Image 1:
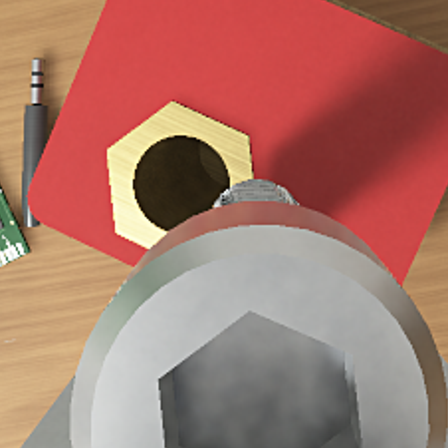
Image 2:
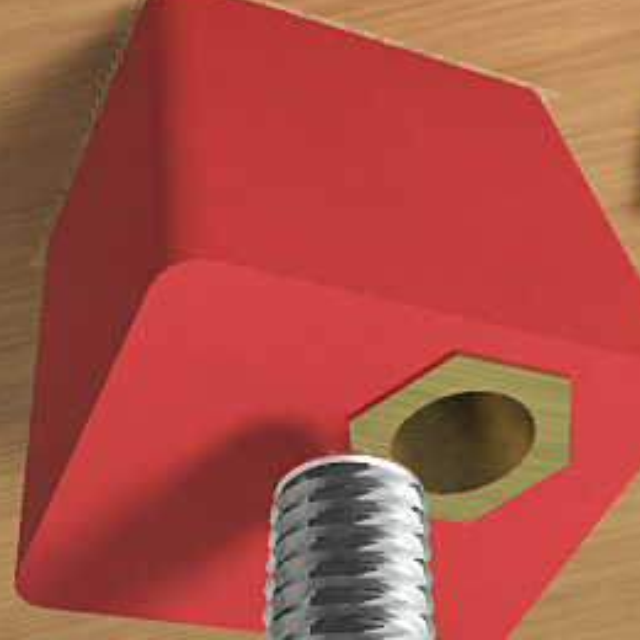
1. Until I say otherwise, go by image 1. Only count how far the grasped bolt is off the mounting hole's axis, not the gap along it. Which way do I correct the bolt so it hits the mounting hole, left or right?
left

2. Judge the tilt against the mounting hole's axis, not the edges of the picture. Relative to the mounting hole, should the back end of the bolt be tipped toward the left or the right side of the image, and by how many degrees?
Toward the left side, 10 degrees

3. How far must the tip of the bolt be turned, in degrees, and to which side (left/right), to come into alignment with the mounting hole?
10 degrees, right

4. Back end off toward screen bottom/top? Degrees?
Toward screen top, 4°

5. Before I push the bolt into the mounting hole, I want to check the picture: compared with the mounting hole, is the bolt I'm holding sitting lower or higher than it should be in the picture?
lower

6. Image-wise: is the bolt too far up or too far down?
Too far down
